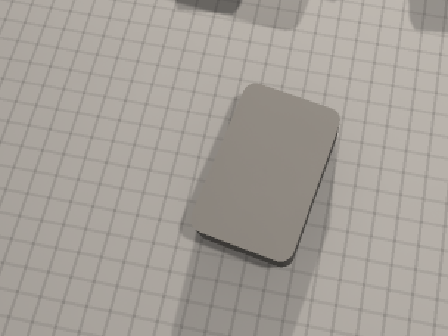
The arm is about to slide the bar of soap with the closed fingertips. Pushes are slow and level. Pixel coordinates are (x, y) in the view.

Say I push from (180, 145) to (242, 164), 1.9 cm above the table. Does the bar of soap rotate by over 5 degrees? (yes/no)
no

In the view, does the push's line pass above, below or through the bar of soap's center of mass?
Through it

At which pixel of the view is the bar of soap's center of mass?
(268, 173)

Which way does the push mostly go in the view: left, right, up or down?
right
